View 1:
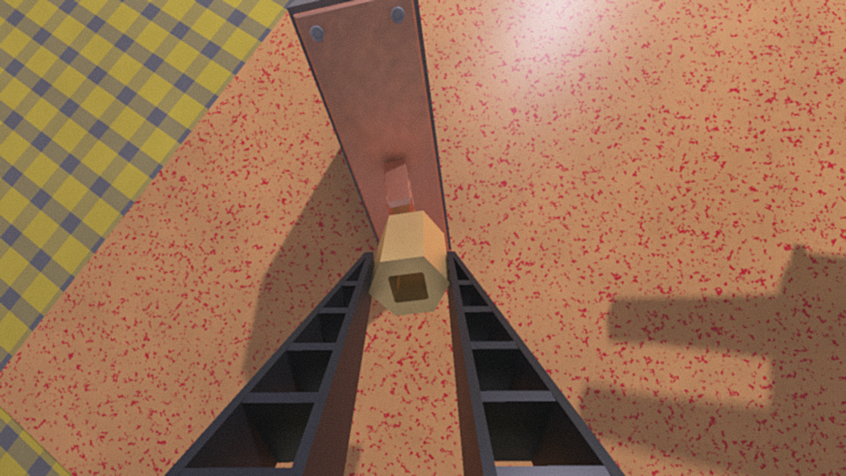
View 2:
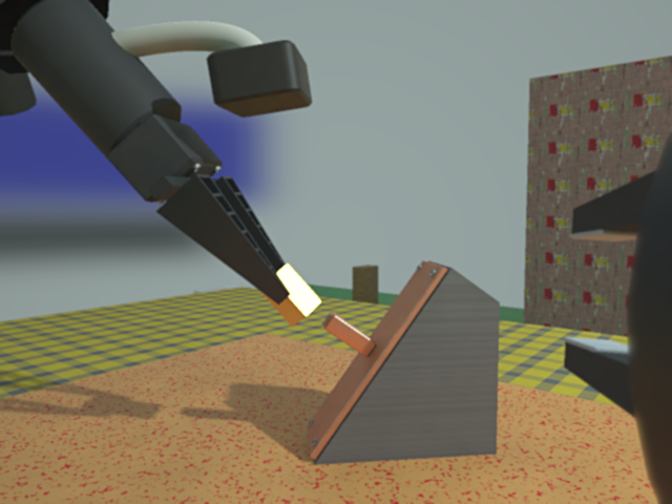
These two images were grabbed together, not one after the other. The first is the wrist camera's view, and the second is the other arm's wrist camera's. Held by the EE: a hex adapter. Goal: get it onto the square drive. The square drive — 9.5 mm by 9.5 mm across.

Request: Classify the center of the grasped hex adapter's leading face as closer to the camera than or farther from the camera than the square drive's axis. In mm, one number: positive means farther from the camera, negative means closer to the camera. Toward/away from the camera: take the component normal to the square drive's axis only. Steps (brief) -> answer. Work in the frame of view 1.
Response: View 1: leading end at (411, 237), square drive at (401, 212)
View 2: leading end at (306, 313), square drive at (326, 319)
Let g be the gap along the axis, d the offset away from view 1's camera, and s the offset to the right in view 1
s ≈ 2.1 mm
In view 1 it looks 9.2 mm out along the axis: 0.63 g + 0.77 d - 0.01 s = 9.2
In view 2 it looks 10.5 mm out along the axis: 0.98 g + 0.04 d - 0.19 s = 10.5
Solving: g = 11.0 mm, d = 3.0 mm
Answer: +3.0
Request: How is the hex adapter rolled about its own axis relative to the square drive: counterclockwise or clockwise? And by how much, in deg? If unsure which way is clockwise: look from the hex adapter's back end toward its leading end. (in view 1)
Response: 1° clockwise
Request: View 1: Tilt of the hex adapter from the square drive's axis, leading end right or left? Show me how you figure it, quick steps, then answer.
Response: Leading end at (411, 237)
20 mm back along its center line: (409, 273)
If it were straight, that would be at (417, 283)
The difference has a component of 7.0 px left
At about 3.33 px/mm, that's 7.0 / 3.33 = 2.1 mm
Its back end leans asin(2.1 / 20) = 6° that way, so its leading end points right
Answer: Right
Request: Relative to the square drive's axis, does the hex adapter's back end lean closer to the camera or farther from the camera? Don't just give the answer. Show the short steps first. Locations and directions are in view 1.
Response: Leading end at (411, 237)
20 mm back along its center line: (409, 273)
If it were straight, that would be at (417, 283)
The difference has a component of 9.4 px closer to the camera
At about 2.07 px/mm, that's 9.4 / 2.07 = 4.5 mm
Its back end leans asin(4.5 / 20) = 13° that way, so its leading end points farther from the camera
Answer: Closer
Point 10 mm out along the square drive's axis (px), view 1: (404, 230)
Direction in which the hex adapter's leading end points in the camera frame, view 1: [0.00, -0.54, 0.84]
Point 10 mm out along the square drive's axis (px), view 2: (311, 308)
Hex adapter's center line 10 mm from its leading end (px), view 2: (294, 299)
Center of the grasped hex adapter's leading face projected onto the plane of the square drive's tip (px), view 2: (323, 324)
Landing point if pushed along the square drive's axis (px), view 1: (408, 217)
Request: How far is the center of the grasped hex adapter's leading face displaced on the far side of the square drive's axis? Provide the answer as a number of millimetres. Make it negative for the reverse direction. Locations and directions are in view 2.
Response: -1.5
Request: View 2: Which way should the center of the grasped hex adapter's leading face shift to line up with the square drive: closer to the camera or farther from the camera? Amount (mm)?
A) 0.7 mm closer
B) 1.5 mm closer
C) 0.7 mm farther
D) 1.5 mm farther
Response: D
